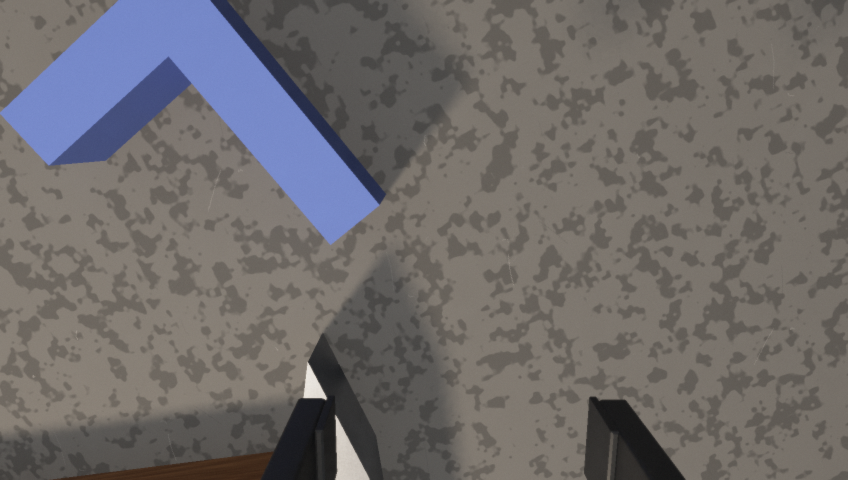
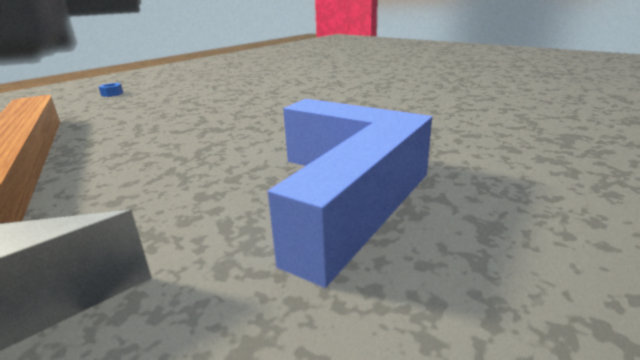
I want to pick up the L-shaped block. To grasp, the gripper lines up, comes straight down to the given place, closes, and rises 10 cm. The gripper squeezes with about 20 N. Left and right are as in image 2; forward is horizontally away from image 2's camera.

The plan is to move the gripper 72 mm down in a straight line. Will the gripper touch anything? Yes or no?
No
